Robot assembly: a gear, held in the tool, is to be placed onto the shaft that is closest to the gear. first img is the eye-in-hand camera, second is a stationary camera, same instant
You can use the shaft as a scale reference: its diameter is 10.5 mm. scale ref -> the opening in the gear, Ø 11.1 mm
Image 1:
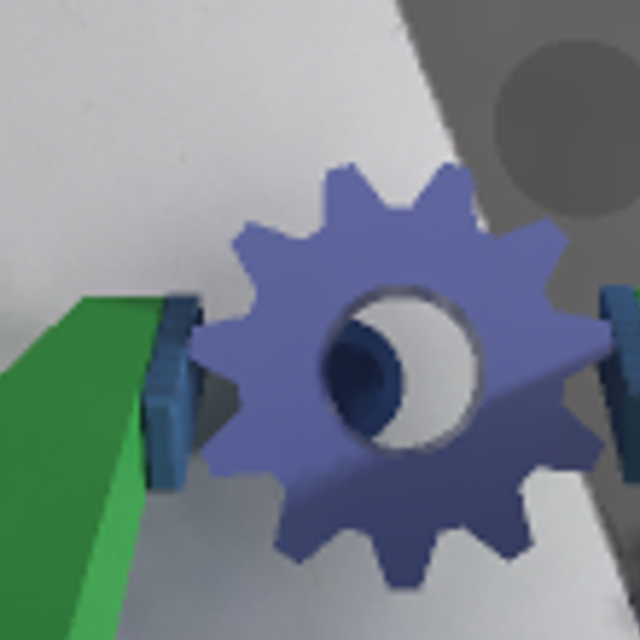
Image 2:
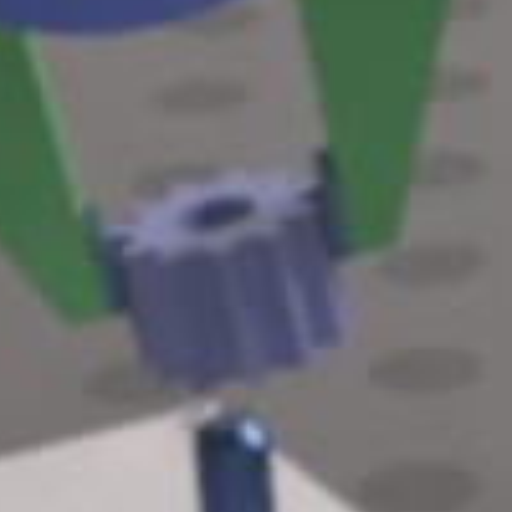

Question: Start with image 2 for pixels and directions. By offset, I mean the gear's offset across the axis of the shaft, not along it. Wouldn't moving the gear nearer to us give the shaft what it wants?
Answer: Yes
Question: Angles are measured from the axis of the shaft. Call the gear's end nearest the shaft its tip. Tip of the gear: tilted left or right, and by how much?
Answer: Right by 9°
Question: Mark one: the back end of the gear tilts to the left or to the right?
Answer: left
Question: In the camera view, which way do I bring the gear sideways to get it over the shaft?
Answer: To the left
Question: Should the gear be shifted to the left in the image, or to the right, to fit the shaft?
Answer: It should be shifted to the left.
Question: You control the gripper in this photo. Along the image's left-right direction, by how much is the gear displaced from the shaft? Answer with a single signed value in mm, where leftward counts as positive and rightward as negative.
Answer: -3 mm
